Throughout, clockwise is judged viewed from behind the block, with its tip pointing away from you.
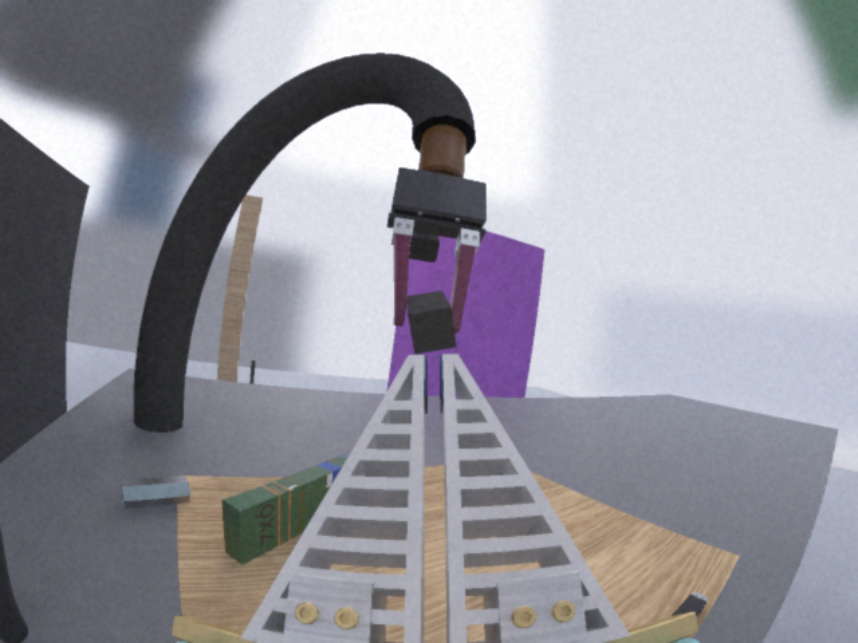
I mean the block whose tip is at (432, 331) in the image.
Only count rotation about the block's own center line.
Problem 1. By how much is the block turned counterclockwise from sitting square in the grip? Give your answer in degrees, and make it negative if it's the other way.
-18
